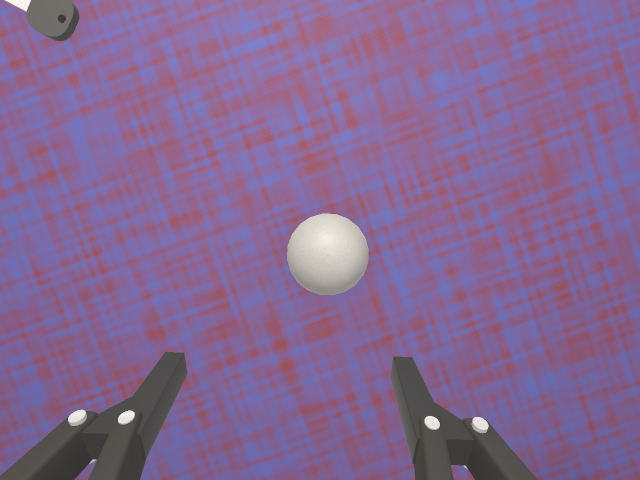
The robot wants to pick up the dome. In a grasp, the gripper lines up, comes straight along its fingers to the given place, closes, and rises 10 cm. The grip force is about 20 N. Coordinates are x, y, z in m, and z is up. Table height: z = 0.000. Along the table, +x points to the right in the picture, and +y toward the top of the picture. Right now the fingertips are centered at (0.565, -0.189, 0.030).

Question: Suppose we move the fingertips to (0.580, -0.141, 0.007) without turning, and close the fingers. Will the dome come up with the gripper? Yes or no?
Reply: Yes

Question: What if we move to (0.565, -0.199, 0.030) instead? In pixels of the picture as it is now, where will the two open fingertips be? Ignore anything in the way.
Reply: (186, 385) and (391, 389)

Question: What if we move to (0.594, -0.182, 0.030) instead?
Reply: (256, 345) and (462, 349)
